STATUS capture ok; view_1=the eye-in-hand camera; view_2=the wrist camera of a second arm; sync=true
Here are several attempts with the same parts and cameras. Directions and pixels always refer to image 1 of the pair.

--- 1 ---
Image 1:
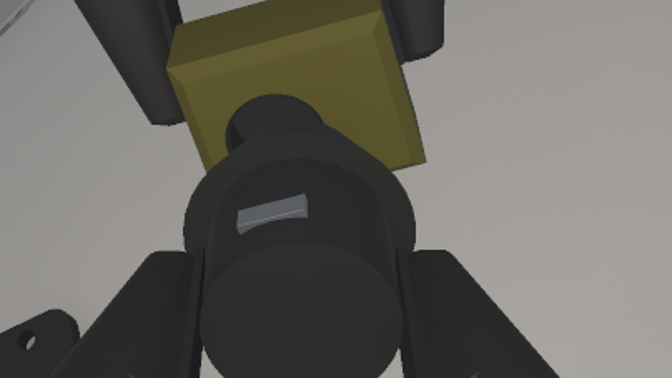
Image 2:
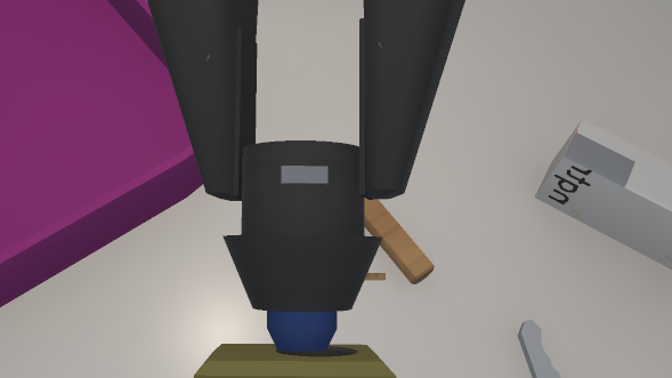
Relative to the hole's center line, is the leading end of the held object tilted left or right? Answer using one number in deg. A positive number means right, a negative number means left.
0
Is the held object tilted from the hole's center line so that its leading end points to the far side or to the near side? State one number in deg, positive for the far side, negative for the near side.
0

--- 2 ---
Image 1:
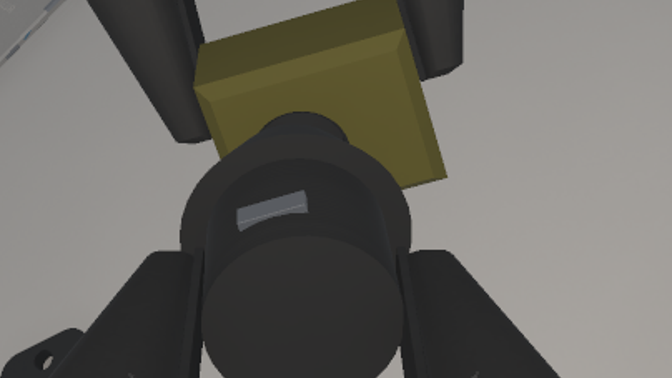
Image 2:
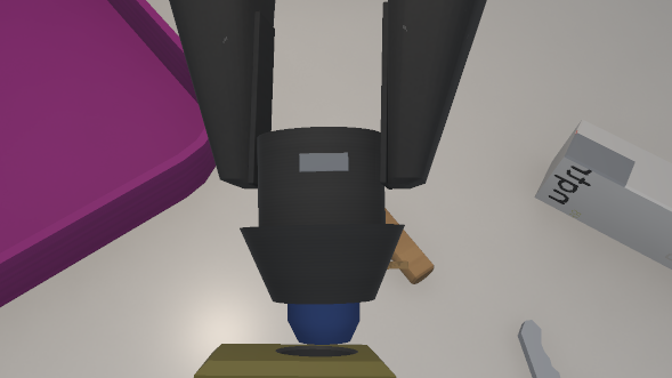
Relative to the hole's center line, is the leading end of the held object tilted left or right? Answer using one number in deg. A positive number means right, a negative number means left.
-1
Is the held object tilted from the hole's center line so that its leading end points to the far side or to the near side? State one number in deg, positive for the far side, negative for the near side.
1

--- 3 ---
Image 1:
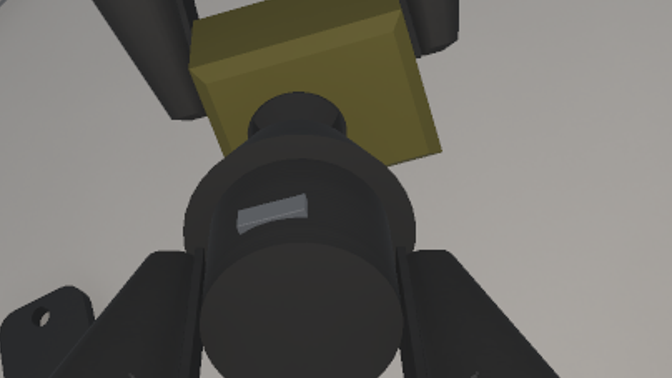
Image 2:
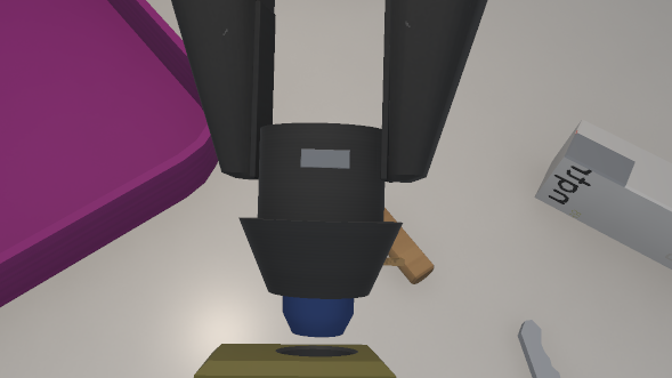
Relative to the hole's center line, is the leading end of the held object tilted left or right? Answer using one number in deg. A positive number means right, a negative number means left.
2
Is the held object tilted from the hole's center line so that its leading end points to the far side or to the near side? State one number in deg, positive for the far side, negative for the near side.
4

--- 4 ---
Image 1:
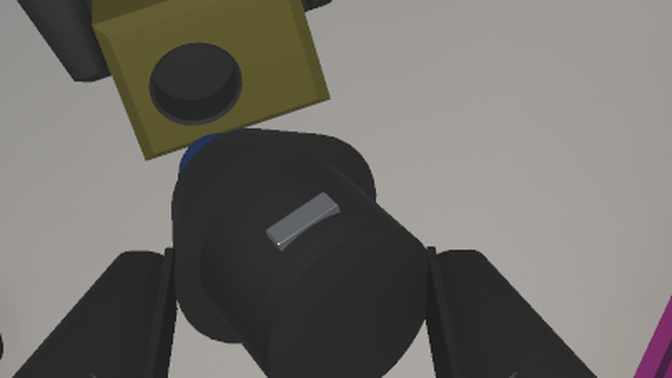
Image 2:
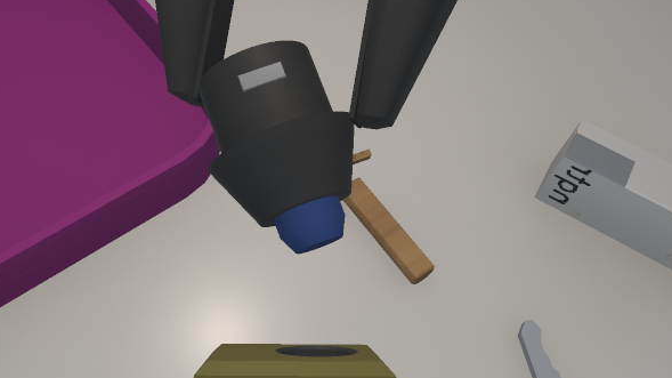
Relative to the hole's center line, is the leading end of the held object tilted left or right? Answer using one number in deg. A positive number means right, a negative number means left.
-21
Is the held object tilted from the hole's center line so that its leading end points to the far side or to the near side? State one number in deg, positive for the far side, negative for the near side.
-3

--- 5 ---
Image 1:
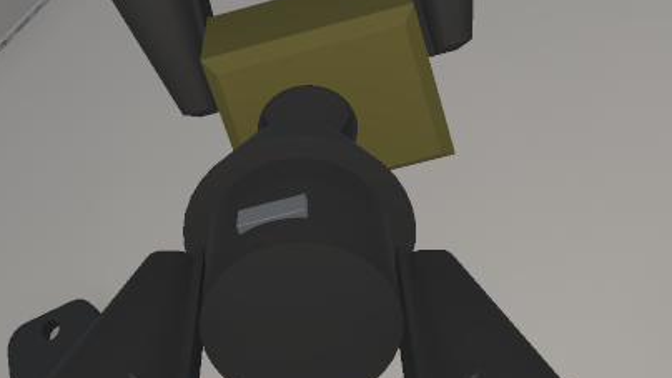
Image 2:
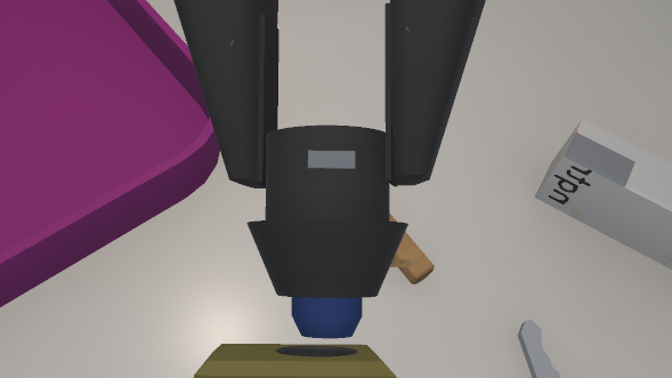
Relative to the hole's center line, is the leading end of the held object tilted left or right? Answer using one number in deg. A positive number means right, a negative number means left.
0
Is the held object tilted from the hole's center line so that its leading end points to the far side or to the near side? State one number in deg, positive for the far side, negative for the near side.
0

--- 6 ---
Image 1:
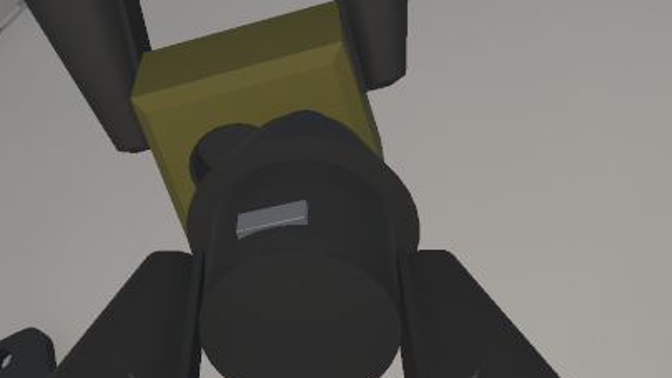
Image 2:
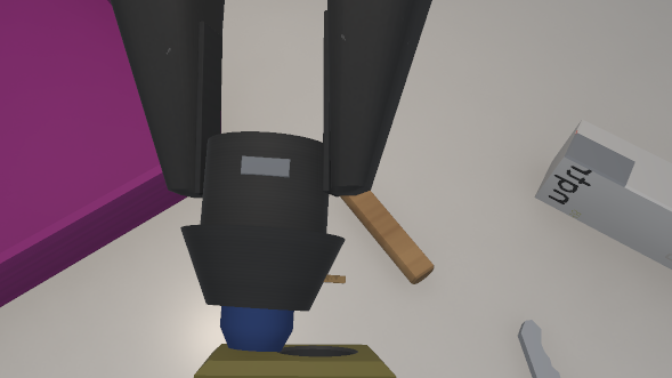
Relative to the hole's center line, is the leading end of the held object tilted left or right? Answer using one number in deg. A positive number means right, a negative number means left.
2
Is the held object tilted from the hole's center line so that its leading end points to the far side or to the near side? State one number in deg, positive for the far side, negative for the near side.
-4
